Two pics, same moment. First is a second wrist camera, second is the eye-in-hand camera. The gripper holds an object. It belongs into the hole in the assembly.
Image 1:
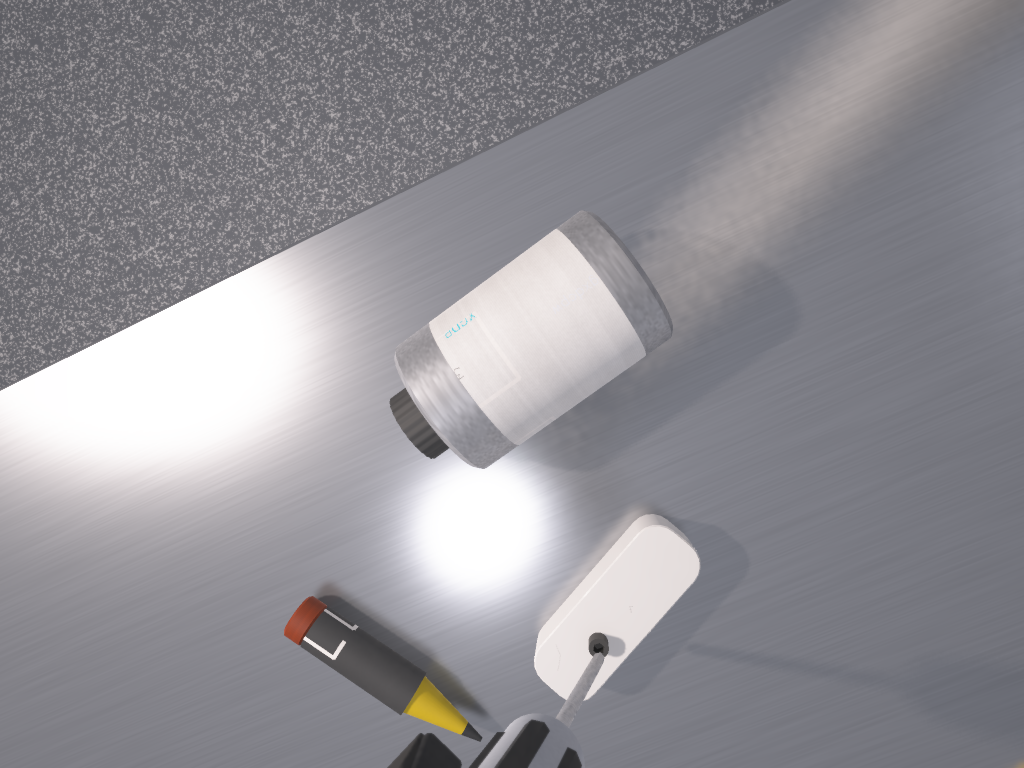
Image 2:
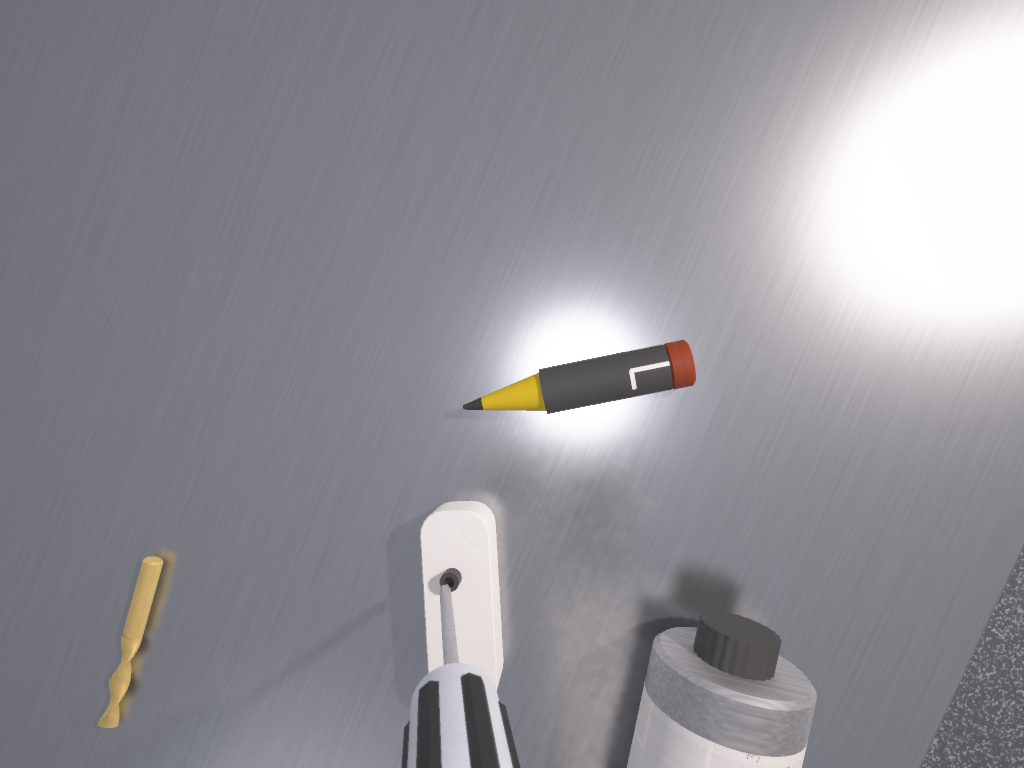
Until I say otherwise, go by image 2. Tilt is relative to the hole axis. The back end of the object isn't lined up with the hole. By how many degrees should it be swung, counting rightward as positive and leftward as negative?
-13.5°
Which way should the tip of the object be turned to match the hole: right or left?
Right
